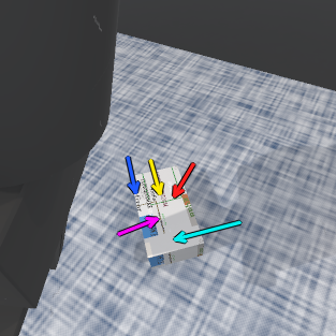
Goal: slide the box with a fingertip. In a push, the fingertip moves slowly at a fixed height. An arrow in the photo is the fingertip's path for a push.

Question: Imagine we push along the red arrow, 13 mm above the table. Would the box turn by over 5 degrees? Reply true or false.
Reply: true
